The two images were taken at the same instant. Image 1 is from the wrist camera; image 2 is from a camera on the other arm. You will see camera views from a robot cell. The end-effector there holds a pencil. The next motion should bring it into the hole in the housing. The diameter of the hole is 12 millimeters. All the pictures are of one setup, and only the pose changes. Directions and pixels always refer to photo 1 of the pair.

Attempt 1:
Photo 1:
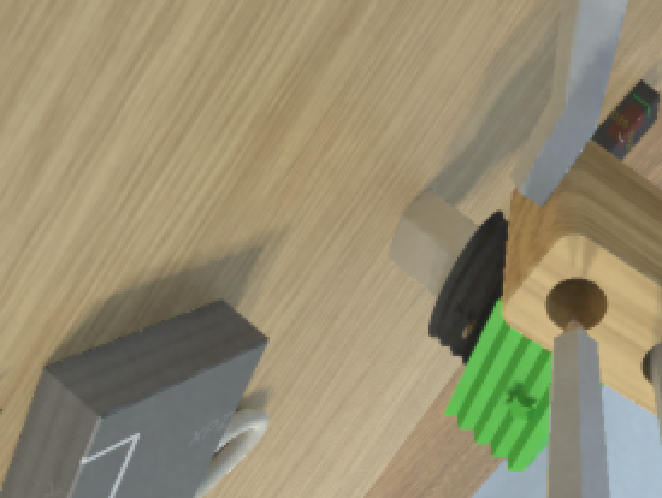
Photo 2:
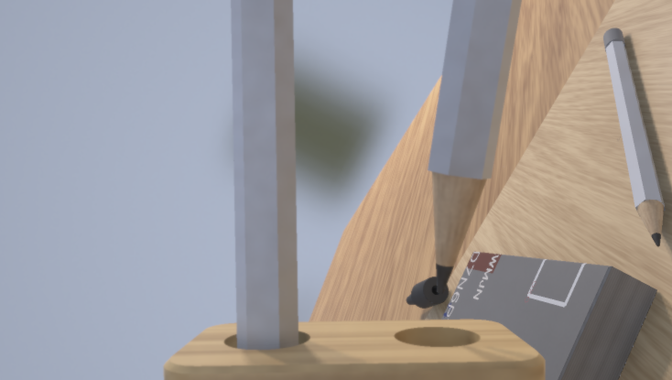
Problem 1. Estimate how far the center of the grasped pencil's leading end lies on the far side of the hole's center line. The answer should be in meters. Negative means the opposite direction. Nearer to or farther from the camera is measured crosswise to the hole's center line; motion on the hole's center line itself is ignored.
-0.0003

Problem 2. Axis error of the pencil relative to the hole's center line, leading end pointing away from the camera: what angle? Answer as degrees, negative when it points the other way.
+13

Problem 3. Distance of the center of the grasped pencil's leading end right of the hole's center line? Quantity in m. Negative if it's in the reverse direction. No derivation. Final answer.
-0.0005

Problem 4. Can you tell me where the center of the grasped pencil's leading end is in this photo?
[574, 320]

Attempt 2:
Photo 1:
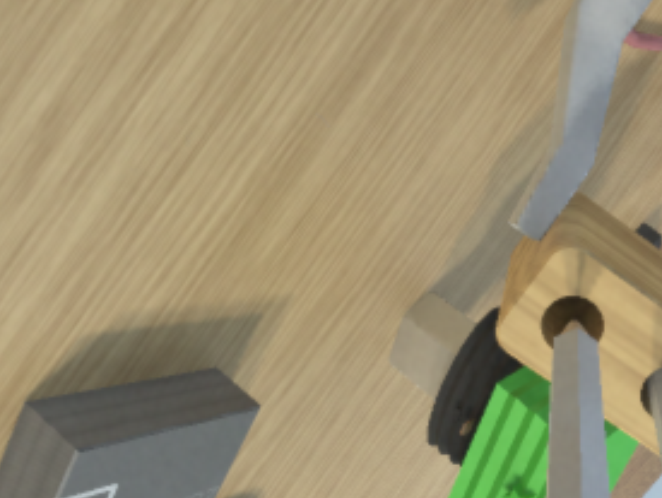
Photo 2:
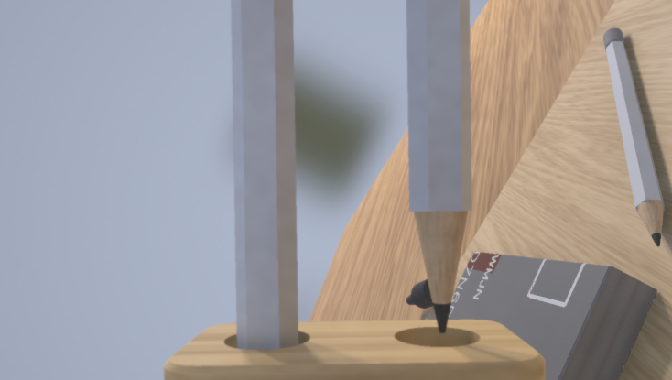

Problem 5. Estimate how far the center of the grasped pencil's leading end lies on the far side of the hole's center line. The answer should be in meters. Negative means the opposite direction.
-0.0013

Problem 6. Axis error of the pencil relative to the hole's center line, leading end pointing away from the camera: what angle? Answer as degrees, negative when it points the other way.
0

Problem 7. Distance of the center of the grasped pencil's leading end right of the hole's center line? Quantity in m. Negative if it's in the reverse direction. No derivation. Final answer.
+0.0003

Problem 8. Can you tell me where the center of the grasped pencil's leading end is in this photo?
[574, 320]

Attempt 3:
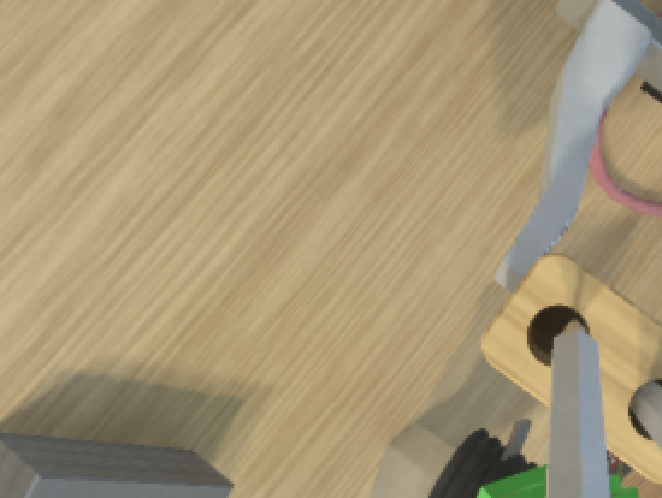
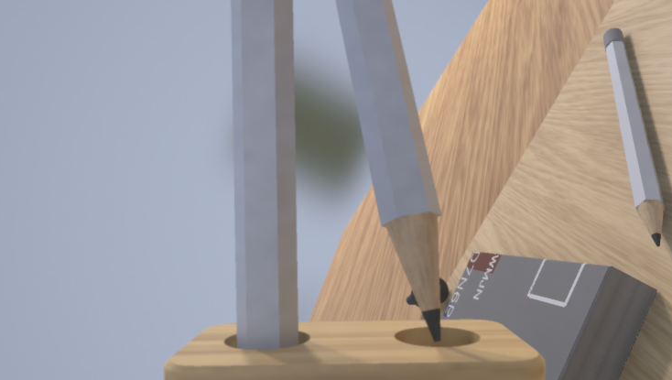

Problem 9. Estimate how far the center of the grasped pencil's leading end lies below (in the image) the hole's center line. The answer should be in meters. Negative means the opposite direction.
-0.0030

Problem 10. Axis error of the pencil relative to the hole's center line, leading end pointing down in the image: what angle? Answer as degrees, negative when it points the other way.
-17

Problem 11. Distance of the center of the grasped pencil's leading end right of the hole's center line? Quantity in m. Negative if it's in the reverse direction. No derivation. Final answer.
+0.0029

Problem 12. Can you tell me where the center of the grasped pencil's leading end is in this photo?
[574, 320]

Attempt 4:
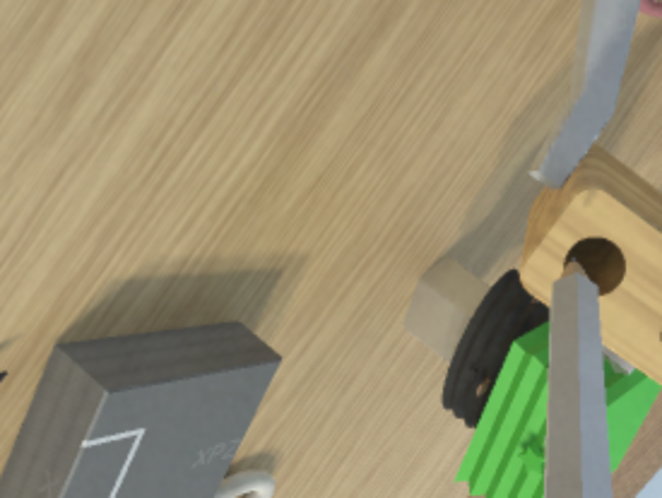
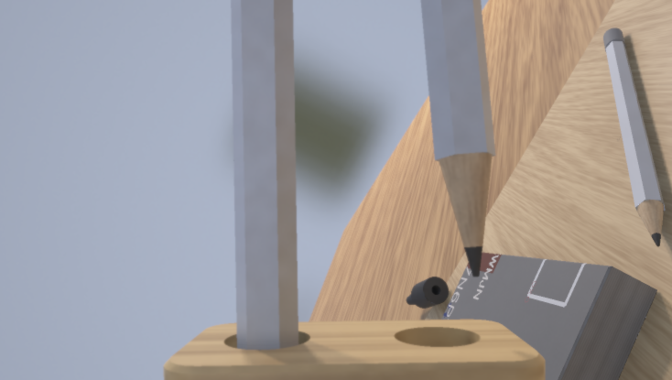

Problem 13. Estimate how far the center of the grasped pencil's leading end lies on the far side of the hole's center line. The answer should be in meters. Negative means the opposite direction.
-0.0039

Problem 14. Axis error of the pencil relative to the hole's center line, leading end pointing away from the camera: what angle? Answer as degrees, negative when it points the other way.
-6

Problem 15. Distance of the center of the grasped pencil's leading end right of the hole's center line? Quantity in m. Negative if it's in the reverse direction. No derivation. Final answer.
-0.0039

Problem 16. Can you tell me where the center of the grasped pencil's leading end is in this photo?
[573, 259]

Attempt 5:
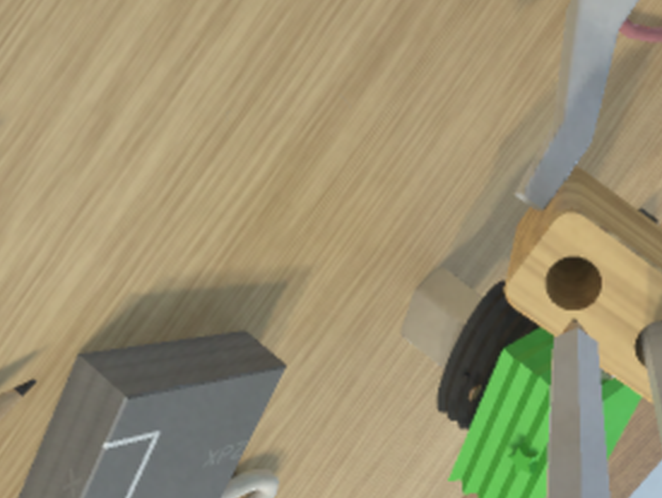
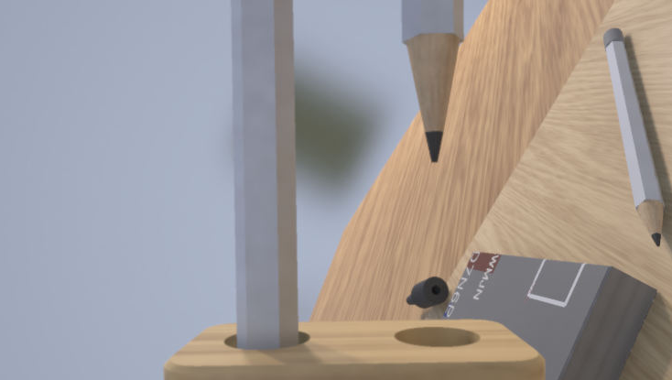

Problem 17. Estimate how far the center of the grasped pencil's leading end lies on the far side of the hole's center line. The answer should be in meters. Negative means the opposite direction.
0.0000

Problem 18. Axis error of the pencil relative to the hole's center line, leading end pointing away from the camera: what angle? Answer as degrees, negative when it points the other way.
0

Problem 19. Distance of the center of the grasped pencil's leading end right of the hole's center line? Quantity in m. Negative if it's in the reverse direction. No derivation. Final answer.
0.0000

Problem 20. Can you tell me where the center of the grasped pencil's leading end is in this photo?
[574, 320]

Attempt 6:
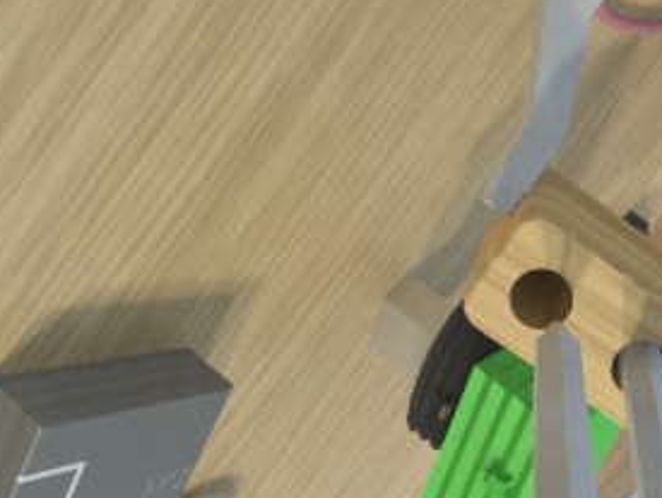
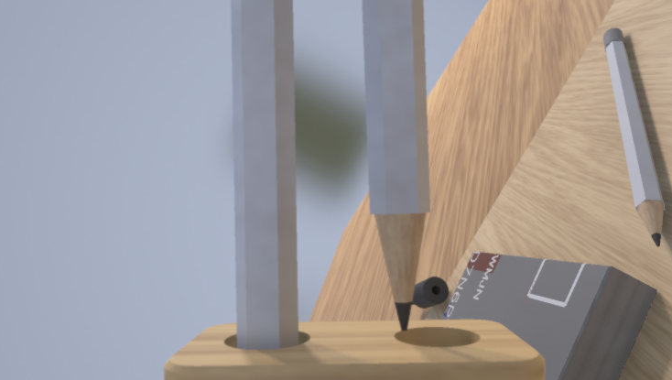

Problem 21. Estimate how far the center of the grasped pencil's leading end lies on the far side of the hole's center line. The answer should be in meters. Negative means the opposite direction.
+0.0037

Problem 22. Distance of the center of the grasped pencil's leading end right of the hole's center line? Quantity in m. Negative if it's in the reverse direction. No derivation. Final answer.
+0.0028

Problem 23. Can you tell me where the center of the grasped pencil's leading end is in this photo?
[555, 320]
